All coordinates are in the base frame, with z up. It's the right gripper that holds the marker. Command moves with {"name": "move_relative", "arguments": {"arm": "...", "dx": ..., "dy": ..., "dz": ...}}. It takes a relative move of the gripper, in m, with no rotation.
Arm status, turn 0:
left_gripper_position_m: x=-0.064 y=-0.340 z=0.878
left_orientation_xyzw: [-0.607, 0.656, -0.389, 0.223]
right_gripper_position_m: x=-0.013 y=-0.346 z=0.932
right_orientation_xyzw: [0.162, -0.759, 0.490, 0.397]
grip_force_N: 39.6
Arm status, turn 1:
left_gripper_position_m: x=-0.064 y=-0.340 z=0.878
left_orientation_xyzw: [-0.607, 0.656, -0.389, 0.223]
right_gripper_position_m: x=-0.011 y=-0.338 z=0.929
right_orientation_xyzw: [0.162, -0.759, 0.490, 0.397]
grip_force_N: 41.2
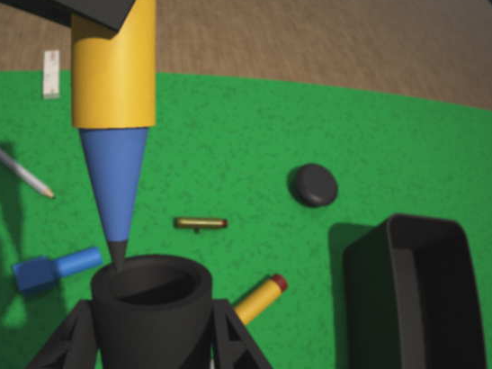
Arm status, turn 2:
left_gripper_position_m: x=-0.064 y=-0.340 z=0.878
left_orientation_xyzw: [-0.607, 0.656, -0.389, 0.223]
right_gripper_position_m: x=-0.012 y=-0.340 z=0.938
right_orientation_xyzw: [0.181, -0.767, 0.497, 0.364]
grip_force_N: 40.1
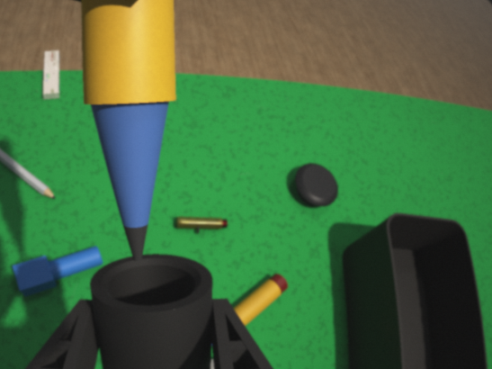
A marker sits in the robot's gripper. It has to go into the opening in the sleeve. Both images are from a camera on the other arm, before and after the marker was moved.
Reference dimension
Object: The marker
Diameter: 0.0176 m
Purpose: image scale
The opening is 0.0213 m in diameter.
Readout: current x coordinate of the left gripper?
-0.064 m
